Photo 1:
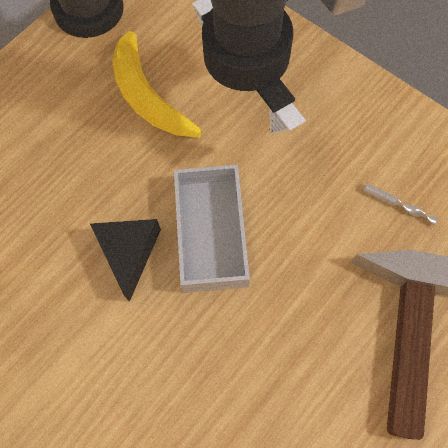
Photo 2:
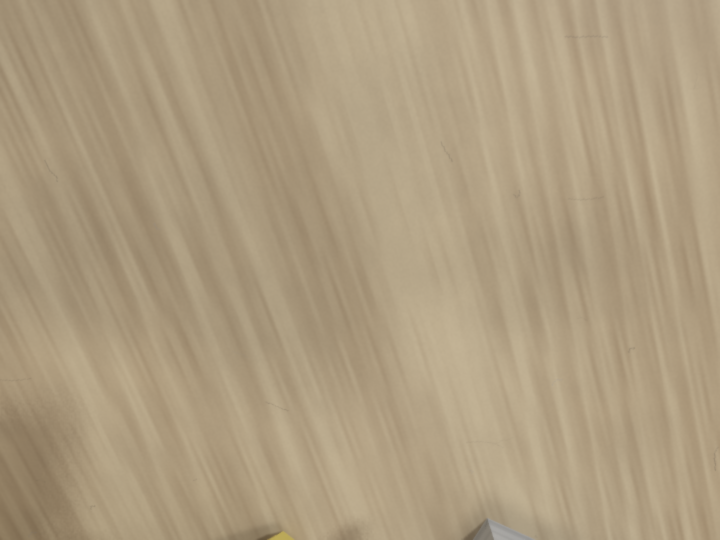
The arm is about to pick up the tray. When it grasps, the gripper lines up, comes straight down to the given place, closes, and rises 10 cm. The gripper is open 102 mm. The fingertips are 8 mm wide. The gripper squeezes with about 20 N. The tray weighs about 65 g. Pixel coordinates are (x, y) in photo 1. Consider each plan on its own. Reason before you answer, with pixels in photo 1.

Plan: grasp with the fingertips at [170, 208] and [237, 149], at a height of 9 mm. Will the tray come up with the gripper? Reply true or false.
Way in: clear.
The fingers overlap it by 25 mm from their tips.
They meet a corner or a slope.
That's too steep for friction to hold.
Answer: false

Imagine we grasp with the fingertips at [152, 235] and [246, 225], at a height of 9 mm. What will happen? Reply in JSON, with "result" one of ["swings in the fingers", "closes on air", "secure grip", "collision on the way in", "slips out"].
Way in: a finger hits the triangular block at [147, 231].
Answer: {"result": "collision on the way in"}

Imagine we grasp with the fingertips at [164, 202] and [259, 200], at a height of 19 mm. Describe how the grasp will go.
Way in: clear.
The fingers overlap it by 15 mm from their tips.
Width at the pads: 68 mm
Once gripped, the pads press on it head-on.
Weight: about 65 g
Center of mass: [211, 229], 29 mm horizontally from the middle of where it's gripped
The pads can hold that.
Answer: It's held firmly, and lifts cleanly.

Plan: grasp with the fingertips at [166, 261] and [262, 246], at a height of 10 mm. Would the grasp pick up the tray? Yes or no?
Way in: clear.
The fingers overlap it by 24 mm from their tips.
Width at the pads: 68 mm
Once gripped, the pads press on it head-on.
Weight: about 65 g
Center of mass: [211, 229], 27 mm horizontally from the middle of where it's gripped
The pads can hold that.
Answer: Yes

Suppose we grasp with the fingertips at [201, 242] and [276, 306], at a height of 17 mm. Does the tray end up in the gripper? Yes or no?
Way in: clear.
The fingers overlap it by 17 mm from their tips.
Width at the pads: 10 mm
Once gripped, the pads press on it about 20° from head-on.
Weight: about 65 g
Center of mass: [211, 229], 68 mm horizontally from the middle of where it's gripped
The pads can hold that.
Answer: Yes
